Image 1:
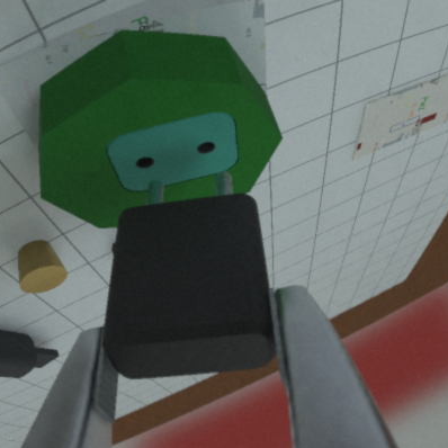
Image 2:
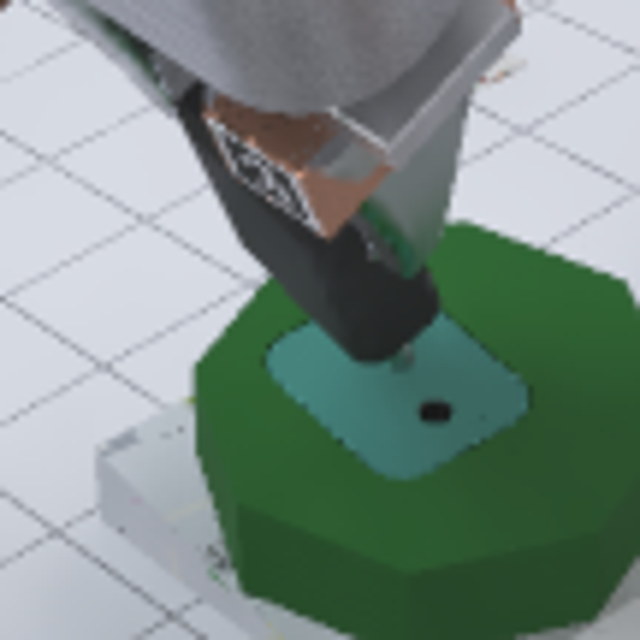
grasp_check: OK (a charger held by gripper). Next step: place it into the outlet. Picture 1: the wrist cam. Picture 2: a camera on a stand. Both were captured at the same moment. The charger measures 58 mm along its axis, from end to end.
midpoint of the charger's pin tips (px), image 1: (189, 180)
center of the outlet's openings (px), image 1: (175, 155)
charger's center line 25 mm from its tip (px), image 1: (189, 242)
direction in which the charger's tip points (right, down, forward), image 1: [-0.01, -0.75, 0.66]
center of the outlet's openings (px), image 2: (397, 378)
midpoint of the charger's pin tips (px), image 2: (363, 322)
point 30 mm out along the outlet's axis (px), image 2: (395, 239)
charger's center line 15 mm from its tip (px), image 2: (343, 279)
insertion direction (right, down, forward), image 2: [-0.01, 0.74, 0.68]
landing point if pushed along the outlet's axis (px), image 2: (365, 383)
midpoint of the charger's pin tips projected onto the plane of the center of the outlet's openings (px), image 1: (180, 144)

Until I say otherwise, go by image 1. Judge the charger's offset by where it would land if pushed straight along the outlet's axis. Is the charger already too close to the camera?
Yes

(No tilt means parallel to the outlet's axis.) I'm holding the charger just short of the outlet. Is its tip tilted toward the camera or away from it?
Away from the camera.

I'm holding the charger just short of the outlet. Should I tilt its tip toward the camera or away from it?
Toward the camera.

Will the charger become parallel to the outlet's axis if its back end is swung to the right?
yes

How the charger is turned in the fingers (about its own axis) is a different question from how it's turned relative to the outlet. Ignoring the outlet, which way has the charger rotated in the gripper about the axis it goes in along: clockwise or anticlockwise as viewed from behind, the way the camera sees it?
clockwise

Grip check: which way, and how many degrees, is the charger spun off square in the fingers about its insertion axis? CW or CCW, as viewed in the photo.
CW 10°
